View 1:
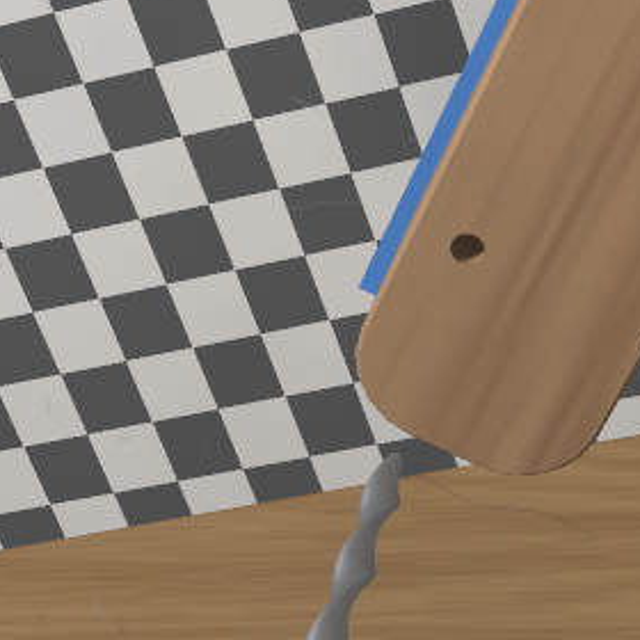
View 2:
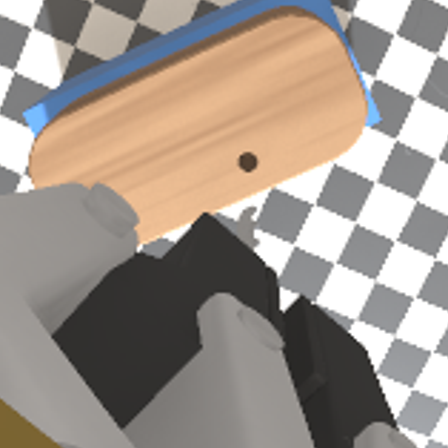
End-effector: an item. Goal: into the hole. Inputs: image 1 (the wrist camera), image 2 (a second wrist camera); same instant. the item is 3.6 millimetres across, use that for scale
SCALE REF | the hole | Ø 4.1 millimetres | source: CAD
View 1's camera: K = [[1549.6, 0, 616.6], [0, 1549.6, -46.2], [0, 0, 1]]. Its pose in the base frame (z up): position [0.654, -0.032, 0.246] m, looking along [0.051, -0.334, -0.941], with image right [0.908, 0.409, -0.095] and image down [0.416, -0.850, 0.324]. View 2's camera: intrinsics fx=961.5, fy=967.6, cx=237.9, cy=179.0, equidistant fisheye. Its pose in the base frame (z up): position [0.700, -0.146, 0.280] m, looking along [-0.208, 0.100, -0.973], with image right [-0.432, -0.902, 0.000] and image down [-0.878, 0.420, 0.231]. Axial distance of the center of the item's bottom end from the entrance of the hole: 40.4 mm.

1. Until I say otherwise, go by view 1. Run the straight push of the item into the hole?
Yes. It's lined up and straight, so slide it straight in.
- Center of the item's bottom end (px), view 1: (392, 467)
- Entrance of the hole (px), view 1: (467, 249)
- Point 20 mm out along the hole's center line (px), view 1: (432, 344)
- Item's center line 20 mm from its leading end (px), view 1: (335, 624)
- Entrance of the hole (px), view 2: (248, 162)
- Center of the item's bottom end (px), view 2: (247, 213)
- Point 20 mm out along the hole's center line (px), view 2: (249, 185)
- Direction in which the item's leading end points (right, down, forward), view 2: [0.00, -0.23, 0.97]
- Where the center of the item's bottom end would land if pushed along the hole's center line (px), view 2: (245, 160)
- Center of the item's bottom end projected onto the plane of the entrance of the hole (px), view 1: (472, 248)
